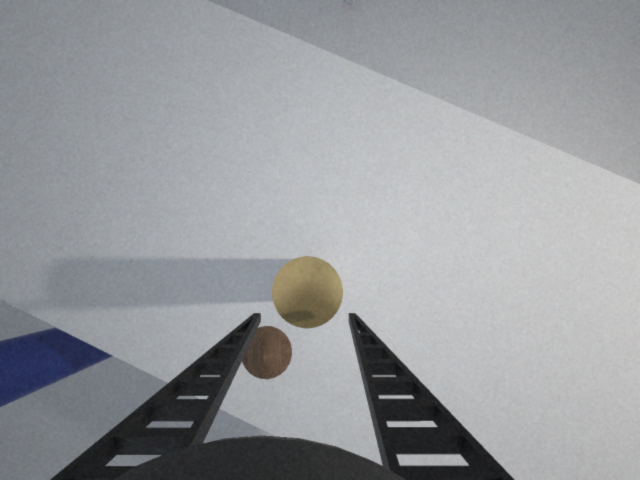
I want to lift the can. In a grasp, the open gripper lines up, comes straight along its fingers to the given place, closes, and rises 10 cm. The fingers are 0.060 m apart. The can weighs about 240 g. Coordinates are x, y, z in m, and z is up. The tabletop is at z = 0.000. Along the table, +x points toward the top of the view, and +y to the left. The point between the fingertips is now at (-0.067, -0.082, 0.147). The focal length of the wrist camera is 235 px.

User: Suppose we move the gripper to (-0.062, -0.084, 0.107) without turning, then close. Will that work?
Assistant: Yes
